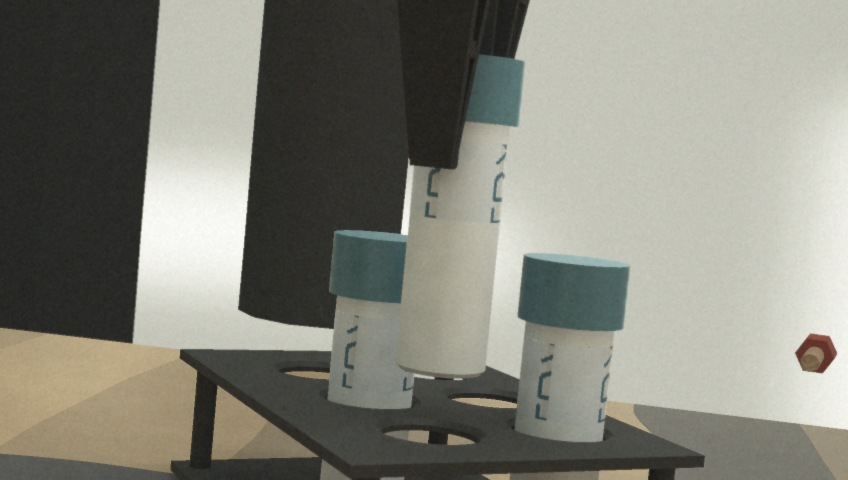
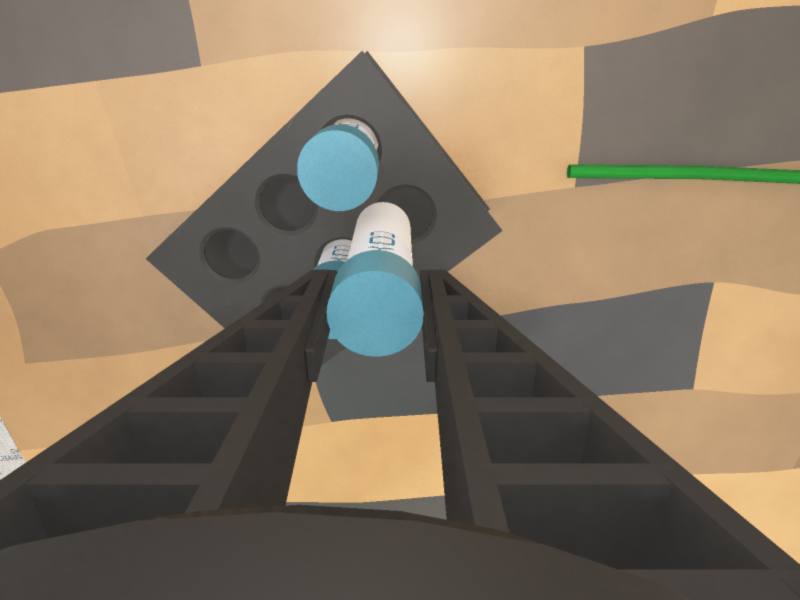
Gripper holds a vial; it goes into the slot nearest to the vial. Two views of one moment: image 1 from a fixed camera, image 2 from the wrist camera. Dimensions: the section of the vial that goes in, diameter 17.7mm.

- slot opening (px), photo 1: (430, 430)
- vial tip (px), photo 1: (439, 370)
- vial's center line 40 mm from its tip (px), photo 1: (459, 166)
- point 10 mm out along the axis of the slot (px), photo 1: (435, 379)
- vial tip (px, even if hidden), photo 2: (383, 227)
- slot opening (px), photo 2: (405, 215)
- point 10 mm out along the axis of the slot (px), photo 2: (405, 224)
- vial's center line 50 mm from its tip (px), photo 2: (377, 293)
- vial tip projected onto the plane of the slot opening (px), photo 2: (384, 218)
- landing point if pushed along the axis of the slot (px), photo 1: (434, 422)

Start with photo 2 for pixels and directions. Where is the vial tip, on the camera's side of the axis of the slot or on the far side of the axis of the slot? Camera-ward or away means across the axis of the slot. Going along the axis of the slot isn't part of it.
far side

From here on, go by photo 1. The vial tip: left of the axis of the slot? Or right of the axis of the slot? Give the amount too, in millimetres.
right, 1 mm
